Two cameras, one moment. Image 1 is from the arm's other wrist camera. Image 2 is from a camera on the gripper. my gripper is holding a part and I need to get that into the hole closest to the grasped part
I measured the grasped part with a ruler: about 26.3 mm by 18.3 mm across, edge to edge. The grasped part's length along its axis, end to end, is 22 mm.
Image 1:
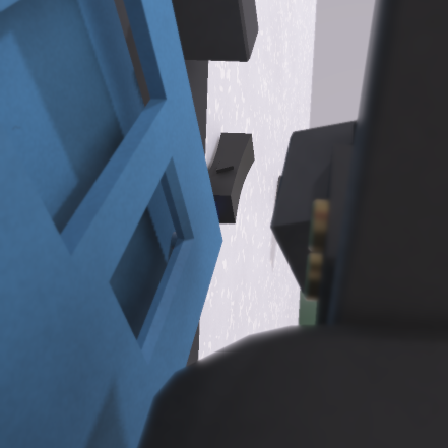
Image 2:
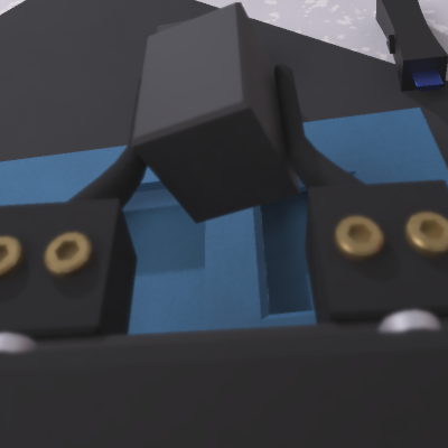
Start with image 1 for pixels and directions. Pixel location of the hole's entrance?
(160, 255)

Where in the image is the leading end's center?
(295, 210)

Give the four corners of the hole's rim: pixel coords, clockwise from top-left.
(171, 166), (191, 238), (149, 353), (115, 280)

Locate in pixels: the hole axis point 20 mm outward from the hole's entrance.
(263, 257)

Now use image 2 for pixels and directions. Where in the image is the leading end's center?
(244, 151)

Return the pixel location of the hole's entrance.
(313, 237)

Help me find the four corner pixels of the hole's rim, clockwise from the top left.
(258, 188), (350, 177), (382, 299), (268, 310)

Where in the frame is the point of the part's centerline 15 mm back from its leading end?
(209, 96)

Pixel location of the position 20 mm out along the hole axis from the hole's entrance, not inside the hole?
(308, 176)

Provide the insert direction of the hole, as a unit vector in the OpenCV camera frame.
[0.15, 0.76, 0.64]

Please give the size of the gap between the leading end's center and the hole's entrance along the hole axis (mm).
27

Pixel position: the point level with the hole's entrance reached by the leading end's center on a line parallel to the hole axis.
(261, 235)

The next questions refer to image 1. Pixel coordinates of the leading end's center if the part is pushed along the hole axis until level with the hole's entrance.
(150, 207)

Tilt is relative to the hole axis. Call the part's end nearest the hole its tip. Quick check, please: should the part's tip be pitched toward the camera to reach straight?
Yes

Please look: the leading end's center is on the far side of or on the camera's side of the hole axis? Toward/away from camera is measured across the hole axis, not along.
camera's side

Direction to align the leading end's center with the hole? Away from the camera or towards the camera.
away

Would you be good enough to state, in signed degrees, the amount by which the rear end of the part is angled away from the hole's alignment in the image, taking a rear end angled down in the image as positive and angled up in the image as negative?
-9°

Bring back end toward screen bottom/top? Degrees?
Toward screen bottom, 9°

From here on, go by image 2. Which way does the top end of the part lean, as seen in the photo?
Left

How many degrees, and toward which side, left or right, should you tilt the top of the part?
15 degrees, right
